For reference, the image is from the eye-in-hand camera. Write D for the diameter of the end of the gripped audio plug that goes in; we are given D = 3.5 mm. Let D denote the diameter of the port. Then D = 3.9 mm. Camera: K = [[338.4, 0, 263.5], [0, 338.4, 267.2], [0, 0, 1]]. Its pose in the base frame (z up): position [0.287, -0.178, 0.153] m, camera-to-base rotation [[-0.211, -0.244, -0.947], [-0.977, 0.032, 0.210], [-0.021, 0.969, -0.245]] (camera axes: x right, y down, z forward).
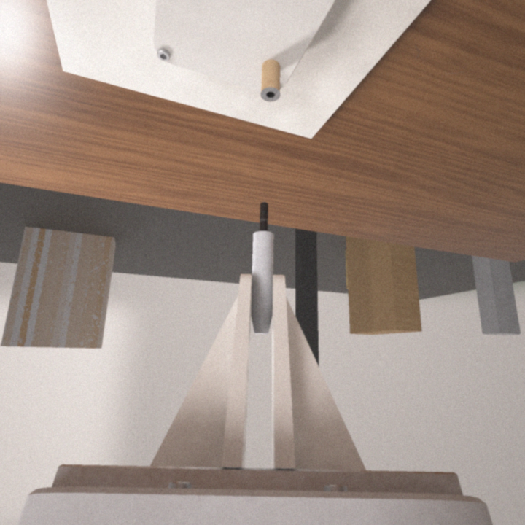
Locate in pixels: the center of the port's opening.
[270, 94]
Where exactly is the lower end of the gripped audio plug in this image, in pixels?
[264, 203]
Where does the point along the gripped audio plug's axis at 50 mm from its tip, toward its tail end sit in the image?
[261, 323]
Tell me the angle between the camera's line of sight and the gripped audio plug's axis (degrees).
65°
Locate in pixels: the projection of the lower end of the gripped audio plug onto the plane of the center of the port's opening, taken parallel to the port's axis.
[266, 98]
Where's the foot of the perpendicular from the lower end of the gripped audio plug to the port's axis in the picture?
[268, 200]
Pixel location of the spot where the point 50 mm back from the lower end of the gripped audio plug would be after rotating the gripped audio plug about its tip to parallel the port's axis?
[261, 323]
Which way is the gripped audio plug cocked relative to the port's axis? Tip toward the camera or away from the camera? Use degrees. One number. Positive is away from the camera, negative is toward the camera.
0
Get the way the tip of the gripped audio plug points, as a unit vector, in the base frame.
[0.00, 0.00, -1.00]
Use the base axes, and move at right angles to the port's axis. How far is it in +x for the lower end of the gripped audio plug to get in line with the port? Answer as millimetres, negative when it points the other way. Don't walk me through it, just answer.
2.2
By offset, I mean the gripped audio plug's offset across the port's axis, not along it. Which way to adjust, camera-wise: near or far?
Near.
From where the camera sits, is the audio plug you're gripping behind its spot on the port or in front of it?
Behind
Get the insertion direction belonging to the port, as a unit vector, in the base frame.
[0.00, 0.00, -1.00]
